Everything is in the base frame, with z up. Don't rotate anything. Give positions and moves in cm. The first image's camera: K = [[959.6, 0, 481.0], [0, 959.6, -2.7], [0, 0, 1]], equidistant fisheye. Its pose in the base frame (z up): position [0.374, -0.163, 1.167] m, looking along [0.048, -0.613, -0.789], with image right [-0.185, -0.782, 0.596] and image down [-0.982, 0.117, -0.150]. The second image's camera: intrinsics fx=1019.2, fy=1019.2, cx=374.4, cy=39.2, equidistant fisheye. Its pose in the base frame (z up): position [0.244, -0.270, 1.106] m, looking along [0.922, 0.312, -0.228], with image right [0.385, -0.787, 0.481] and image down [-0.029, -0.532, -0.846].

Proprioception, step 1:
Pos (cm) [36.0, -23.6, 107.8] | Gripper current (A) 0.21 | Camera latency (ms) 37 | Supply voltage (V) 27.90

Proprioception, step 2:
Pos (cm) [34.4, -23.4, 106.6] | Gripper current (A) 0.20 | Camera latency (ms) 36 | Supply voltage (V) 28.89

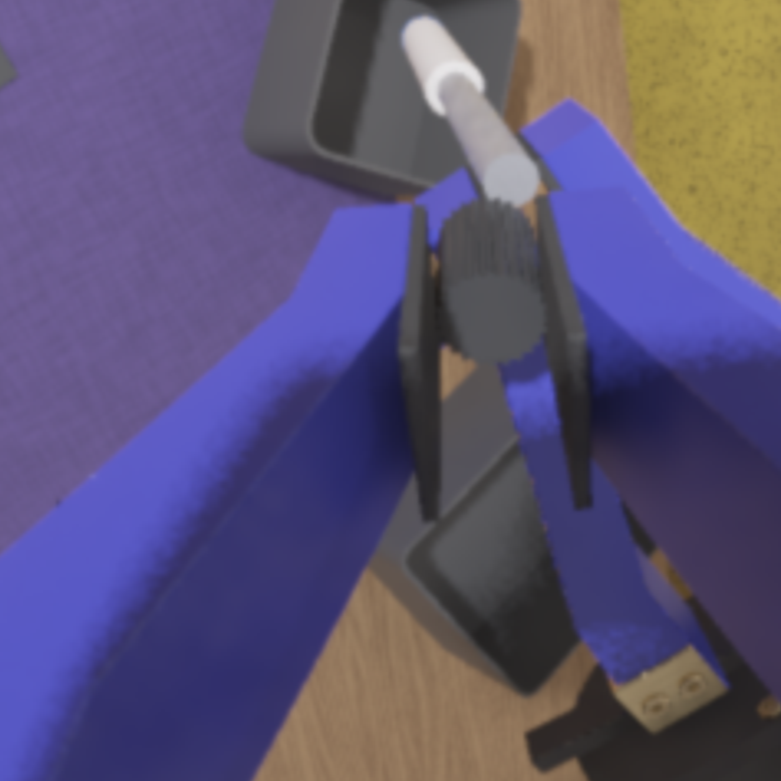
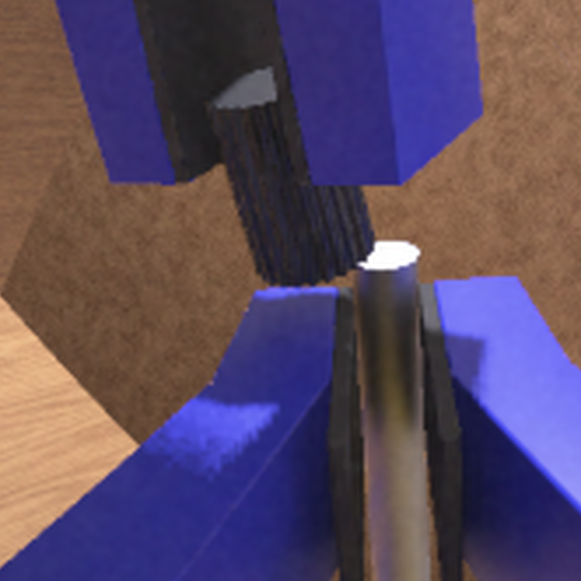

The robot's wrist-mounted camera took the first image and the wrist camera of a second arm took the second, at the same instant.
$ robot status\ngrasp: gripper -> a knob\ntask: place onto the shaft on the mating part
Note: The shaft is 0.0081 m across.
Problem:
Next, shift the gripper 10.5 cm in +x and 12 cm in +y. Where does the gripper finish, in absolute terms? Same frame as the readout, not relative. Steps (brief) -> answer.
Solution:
Now at [34.4, -23.4, 106.6]
Move by [10.5, 12.0, 0.0]
x: 34.4 + 10.5 = 44.9
y: -23.4 + 12.0 = -11.4
z: 106.6 + 0.0 = 106.6
So: [44.9, -11.4, 106.6]
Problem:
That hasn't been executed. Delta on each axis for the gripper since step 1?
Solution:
[-1.6, 0.2, -1.2]
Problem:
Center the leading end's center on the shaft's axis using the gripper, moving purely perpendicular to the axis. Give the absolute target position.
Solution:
[35.1, -23.8, 107.0]
